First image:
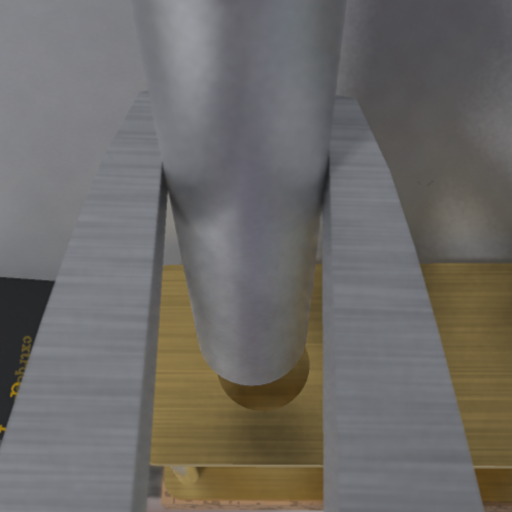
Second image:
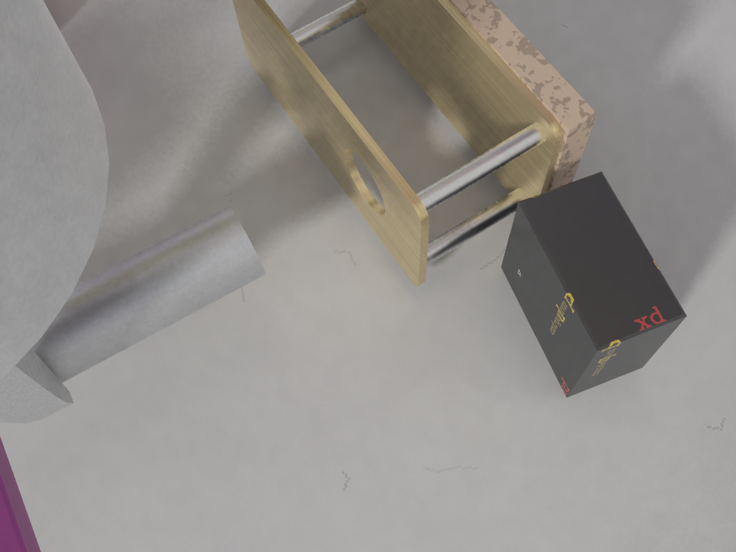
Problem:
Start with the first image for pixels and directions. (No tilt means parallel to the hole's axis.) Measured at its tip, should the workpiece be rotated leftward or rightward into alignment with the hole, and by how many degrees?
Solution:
Rightward, 3°
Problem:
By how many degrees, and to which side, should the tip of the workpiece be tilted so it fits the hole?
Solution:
3° to the right
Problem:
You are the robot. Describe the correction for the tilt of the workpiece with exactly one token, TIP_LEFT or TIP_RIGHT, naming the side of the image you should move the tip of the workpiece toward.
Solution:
TIP_RIGHT
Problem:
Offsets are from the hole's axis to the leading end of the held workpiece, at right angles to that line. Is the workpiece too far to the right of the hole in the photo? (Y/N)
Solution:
N
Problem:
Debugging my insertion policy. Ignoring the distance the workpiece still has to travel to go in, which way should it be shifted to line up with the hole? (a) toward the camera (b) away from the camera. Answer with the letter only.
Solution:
b
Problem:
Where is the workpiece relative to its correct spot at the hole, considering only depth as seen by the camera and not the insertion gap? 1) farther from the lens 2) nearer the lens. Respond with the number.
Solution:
2
